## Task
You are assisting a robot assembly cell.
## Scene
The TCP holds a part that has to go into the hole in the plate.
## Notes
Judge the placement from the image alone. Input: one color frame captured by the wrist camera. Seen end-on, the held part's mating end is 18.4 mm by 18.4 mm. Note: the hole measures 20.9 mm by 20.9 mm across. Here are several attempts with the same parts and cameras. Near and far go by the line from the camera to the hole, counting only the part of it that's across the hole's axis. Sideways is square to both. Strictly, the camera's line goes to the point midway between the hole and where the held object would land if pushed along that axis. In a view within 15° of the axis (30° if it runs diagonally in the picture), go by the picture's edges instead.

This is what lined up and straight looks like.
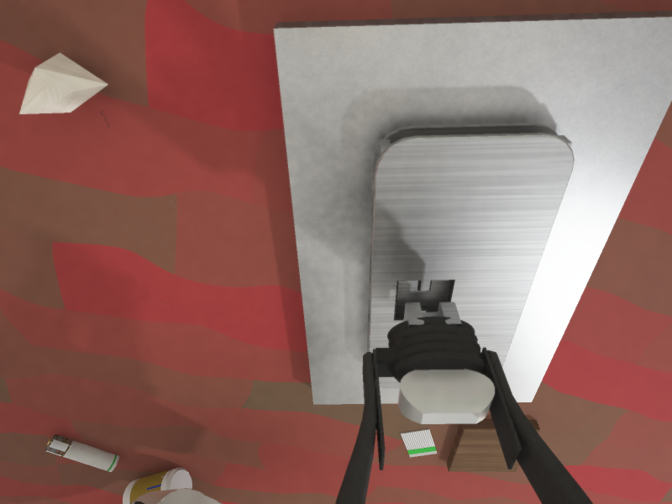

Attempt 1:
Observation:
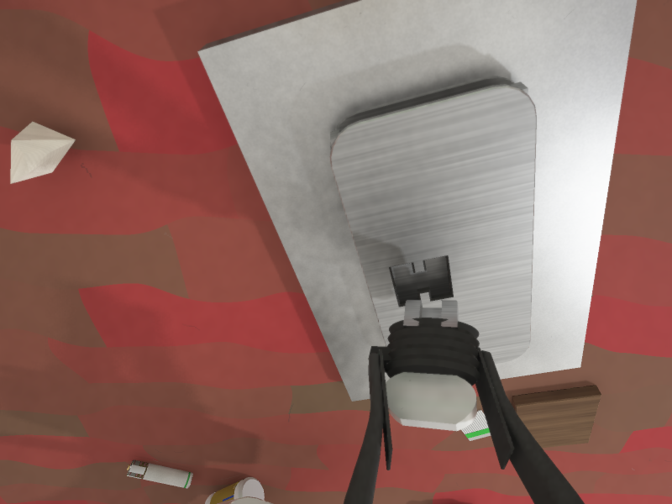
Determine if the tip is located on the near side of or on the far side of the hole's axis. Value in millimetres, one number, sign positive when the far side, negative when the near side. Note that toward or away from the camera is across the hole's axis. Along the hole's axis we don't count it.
6
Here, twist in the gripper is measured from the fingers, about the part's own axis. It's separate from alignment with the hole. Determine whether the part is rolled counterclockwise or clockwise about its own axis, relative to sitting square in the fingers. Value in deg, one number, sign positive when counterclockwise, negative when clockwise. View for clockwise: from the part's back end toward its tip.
14
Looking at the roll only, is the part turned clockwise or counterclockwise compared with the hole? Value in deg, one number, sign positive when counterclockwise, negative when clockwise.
-1
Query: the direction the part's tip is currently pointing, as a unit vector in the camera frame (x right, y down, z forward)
[0.19, -0.76, 0.63]

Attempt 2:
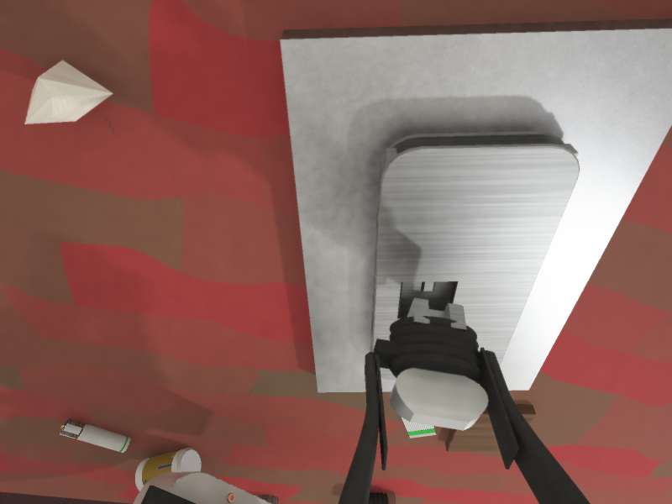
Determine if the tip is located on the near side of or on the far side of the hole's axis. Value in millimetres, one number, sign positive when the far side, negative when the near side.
-5
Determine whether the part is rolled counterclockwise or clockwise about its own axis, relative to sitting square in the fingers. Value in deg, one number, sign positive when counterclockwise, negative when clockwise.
-8
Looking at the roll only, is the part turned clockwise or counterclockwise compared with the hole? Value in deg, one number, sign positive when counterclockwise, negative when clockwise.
-8
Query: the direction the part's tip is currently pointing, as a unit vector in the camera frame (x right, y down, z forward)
[0.11, -0.68, 0.72]

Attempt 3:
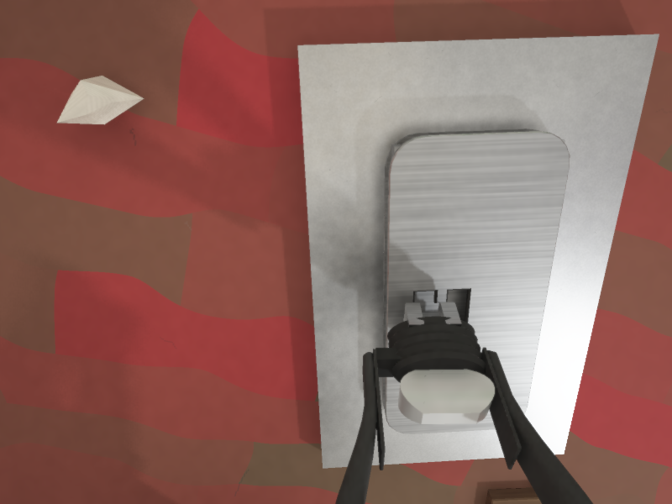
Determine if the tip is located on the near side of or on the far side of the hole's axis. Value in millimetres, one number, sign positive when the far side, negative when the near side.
-3
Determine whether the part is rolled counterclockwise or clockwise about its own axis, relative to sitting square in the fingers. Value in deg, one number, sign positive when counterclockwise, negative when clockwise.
0
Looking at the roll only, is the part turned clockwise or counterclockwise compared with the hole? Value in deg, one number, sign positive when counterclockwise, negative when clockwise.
0
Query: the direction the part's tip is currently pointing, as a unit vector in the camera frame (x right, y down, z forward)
[0.00, -0.61, 0.79]

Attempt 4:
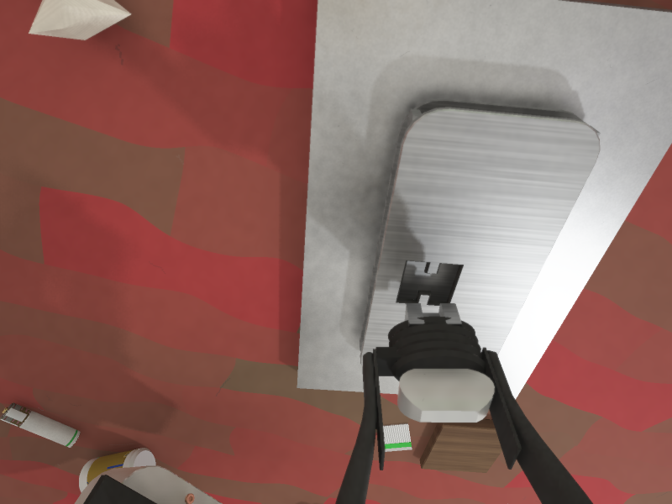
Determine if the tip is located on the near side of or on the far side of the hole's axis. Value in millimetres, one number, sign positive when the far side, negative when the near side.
7
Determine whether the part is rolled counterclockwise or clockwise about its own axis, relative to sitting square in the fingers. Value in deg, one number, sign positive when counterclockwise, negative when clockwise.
0
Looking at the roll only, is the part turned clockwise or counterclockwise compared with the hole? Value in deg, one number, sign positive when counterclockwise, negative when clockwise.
7
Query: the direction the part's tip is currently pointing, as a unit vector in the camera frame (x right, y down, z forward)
[0.03, -0.58, 0.82]

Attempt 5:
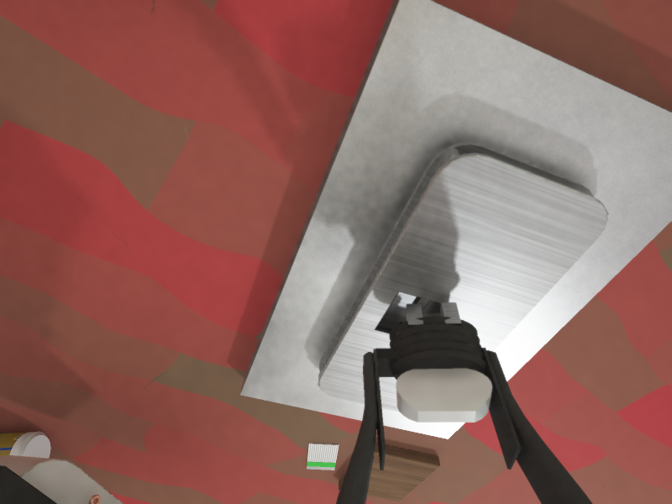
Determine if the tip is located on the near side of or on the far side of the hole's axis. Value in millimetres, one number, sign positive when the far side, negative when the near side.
0
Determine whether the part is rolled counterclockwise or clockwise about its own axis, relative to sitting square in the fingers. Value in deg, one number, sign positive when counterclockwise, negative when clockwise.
5
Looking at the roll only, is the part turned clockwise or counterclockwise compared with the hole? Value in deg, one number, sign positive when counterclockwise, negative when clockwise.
27
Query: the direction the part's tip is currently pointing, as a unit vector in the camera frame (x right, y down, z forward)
[0.07, -0.58, 0.81]

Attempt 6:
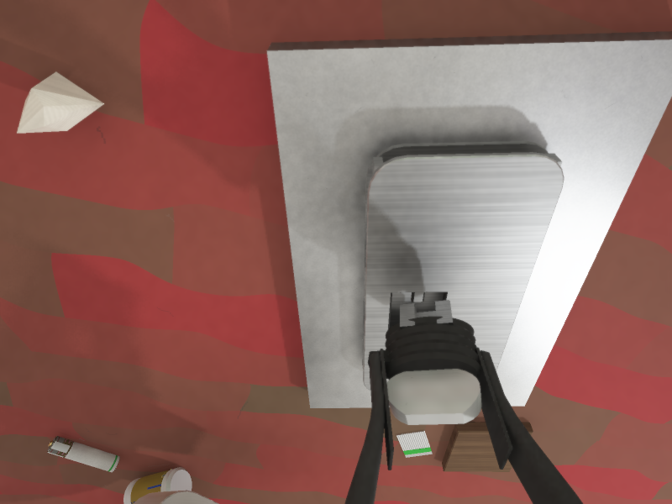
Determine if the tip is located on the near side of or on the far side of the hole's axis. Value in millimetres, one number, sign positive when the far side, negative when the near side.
-5
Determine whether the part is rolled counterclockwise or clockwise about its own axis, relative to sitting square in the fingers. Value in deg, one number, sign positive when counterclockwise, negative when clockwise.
13
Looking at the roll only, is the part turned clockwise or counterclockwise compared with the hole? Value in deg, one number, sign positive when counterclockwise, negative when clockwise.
13
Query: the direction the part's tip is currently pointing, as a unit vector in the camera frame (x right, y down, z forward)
[0.12, -0.63, 0.77]

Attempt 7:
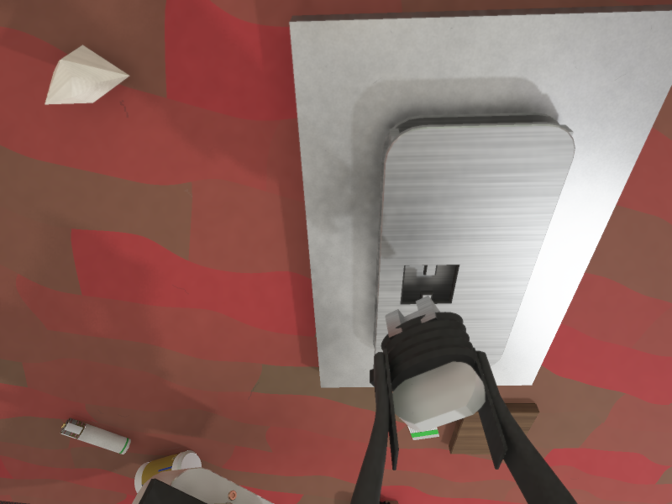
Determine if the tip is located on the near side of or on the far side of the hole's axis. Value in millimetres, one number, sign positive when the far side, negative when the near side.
-2
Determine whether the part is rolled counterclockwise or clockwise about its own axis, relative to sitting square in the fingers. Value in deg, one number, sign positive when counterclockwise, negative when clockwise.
31
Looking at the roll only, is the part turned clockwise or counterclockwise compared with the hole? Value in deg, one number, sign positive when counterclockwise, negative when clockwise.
31
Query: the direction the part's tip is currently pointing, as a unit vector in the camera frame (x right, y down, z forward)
[-0.05, -0.62, 0.78]
